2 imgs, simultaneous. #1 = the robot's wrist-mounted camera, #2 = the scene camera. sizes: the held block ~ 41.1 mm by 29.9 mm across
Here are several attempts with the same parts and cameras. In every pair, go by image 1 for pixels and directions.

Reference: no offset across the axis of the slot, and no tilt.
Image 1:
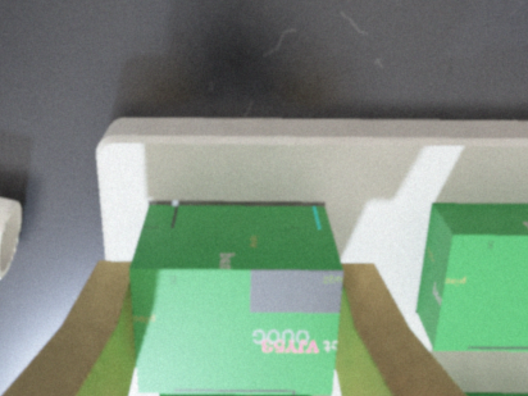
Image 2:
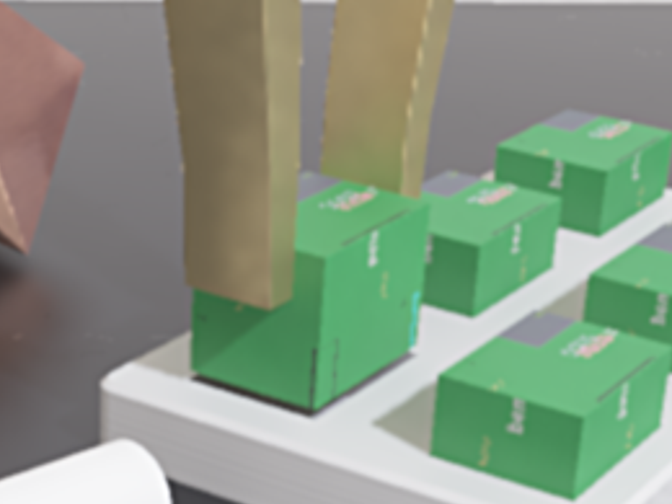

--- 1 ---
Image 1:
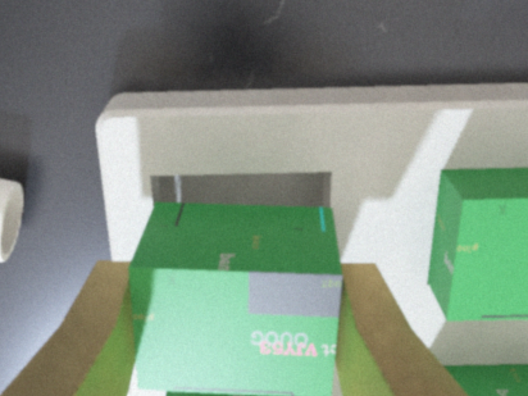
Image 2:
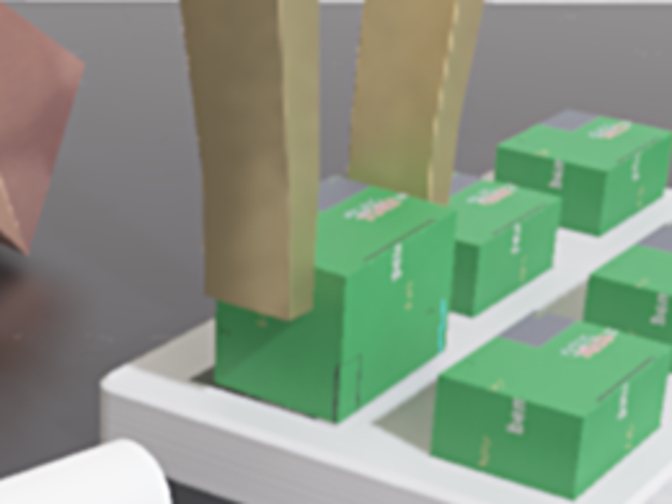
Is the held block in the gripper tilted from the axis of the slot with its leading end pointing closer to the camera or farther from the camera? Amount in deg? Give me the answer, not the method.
0°
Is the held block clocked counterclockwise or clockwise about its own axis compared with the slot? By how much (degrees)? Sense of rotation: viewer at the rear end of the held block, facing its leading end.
Clockwise, 2°
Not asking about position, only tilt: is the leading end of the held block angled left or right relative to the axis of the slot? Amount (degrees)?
Right, 3°
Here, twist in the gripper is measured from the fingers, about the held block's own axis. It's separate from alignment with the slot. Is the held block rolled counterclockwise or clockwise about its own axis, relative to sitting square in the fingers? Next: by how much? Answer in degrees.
0°
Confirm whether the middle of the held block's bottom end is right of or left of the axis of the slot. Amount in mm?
0 mm
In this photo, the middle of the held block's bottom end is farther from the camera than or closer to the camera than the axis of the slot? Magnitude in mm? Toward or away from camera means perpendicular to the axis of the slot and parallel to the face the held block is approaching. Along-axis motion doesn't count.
Farther, 6 mm
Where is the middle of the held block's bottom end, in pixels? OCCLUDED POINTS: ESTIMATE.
(242, 261)
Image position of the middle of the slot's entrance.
(242, 233)
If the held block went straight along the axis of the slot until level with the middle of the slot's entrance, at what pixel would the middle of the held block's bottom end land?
(242, 257)
